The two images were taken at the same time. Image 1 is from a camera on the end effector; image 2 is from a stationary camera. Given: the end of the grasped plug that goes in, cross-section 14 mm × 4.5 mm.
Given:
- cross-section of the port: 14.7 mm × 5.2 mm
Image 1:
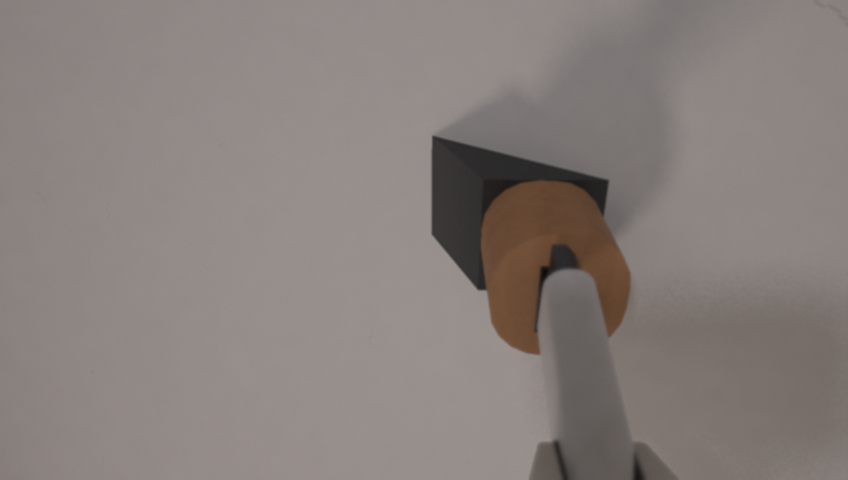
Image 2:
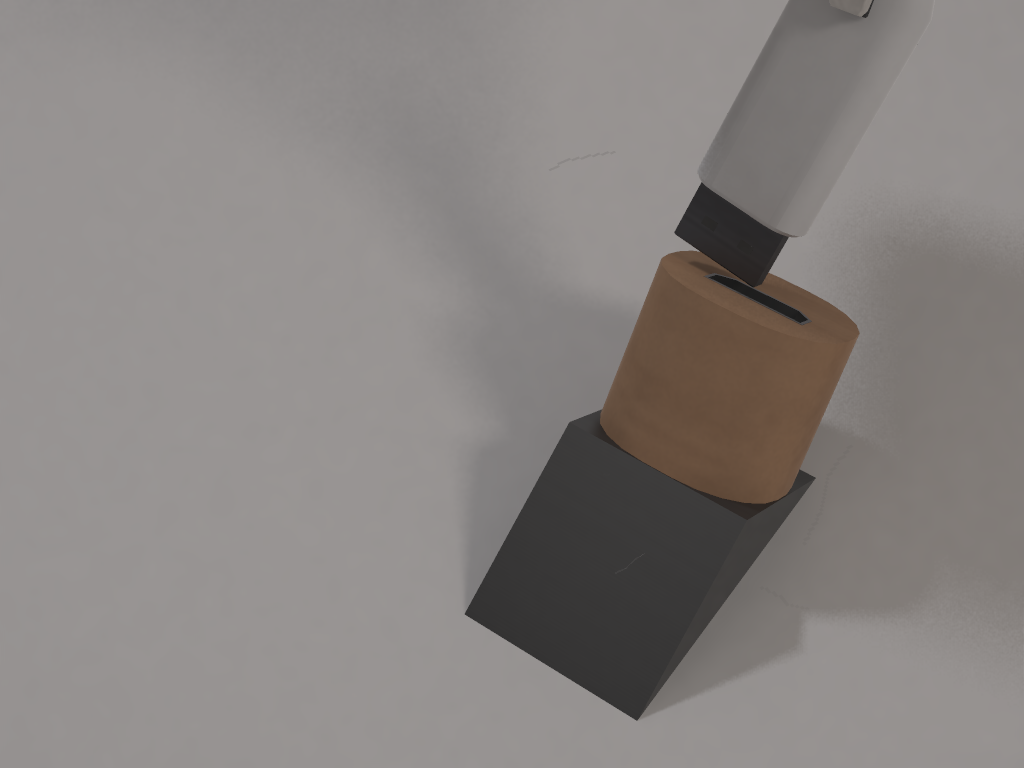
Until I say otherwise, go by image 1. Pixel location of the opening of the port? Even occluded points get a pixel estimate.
[552, 300]
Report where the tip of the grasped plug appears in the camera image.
[559, 273]
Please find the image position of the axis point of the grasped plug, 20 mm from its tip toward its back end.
[572, 351]
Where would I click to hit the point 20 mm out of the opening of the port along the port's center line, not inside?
[572, 365]
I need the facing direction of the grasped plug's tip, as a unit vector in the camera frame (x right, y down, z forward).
[0.06, -0.60, 0.80]
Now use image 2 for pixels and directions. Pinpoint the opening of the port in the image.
[760, 297]
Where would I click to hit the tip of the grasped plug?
[719, 258]
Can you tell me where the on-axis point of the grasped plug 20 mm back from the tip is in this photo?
[788, 136]
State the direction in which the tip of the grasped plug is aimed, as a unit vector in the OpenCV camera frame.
[-0.42, 0.80, 0.44]
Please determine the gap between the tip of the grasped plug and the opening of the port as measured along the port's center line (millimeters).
2.4 mm
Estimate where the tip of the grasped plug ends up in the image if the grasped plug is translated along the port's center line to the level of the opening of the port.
[713, 274]
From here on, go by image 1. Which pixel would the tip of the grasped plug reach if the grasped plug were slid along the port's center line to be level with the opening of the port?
[557, 266]
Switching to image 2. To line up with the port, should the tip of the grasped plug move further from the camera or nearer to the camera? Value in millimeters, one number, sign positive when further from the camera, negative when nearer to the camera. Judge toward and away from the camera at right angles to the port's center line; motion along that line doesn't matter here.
-2.5
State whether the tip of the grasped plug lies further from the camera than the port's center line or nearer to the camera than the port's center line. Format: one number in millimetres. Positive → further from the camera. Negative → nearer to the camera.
+2.5
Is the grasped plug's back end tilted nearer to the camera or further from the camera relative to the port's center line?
nearer
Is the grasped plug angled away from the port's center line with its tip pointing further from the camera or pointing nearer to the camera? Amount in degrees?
further, 5°
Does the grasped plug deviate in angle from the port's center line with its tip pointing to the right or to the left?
left
